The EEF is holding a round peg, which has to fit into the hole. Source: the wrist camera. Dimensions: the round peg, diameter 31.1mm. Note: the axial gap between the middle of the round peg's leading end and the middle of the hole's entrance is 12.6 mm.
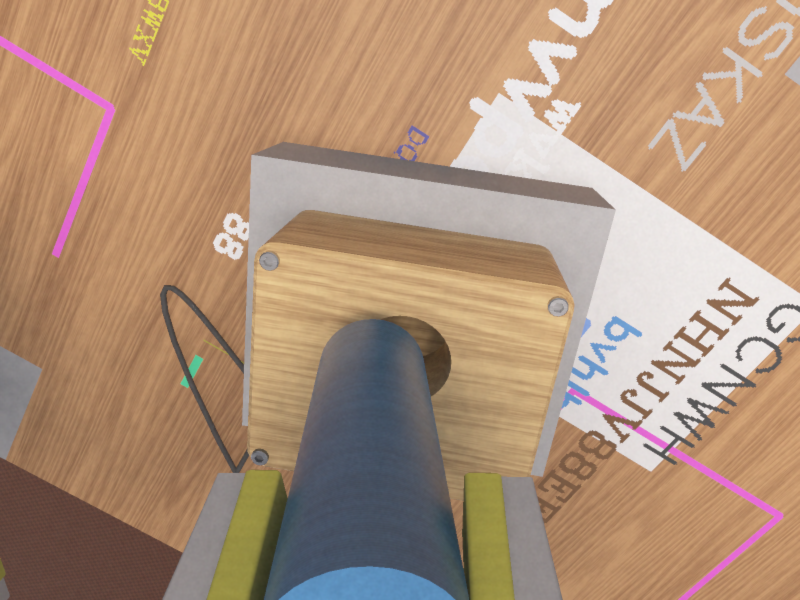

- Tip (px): x=372, y=368
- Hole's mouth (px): x=401, y=361
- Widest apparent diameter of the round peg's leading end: 104 px
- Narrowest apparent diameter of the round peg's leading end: 95 px
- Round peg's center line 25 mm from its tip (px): x=371, y=408
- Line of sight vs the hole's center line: 28°
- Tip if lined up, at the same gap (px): x=397, y=380
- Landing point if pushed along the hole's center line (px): x=377, y=349
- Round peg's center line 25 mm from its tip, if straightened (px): x=358, y=414
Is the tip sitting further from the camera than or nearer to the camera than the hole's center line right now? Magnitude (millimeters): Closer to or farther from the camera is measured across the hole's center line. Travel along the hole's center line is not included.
1.8 mm nearer
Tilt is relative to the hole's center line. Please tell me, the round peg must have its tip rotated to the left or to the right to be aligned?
To the right.
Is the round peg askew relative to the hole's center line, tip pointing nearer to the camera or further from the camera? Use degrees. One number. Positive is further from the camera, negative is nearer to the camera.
6
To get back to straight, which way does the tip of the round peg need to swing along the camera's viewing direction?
Toward the camera
